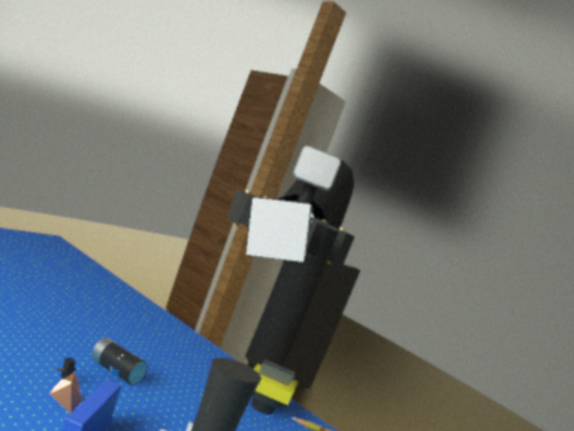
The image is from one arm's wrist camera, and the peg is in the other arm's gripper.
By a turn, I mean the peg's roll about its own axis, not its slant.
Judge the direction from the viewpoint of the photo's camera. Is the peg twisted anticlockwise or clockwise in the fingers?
Anticlockwise
